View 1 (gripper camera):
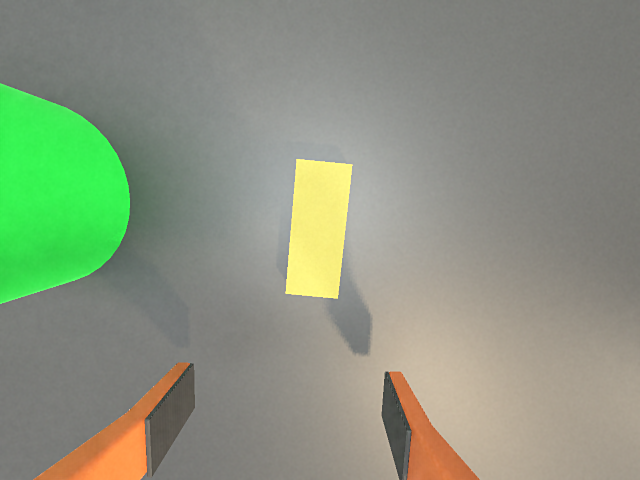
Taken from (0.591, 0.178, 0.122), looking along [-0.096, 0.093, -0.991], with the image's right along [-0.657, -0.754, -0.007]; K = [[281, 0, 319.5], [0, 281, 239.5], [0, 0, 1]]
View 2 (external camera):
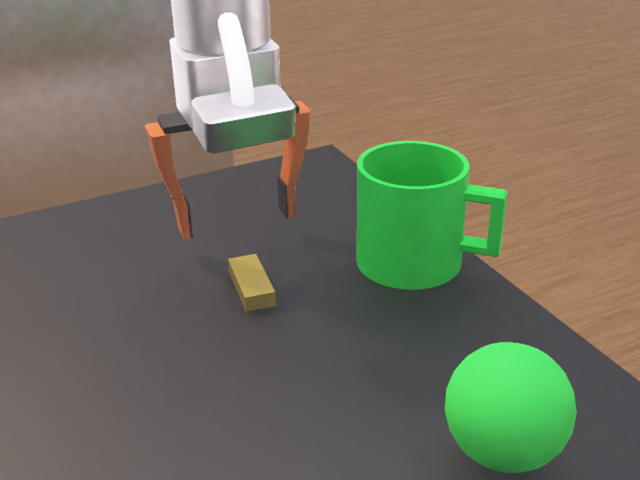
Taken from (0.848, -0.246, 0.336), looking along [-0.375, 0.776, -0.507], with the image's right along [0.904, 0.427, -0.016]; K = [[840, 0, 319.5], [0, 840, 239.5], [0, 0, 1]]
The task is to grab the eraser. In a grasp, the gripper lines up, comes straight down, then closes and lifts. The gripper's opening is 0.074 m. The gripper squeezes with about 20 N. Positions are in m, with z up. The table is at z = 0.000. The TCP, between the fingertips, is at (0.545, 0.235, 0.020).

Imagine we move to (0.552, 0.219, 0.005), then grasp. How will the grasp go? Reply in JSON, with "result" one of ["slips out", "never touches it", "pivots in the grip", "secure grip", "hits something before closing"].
{"result": "never touches it"}

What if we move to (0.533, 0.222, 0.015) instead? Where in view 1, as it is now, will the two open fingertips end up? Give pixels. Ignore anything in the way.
(244, 379) and (424, 387)

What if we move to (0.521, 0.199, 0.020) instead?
(303, 372) and (493, 380)
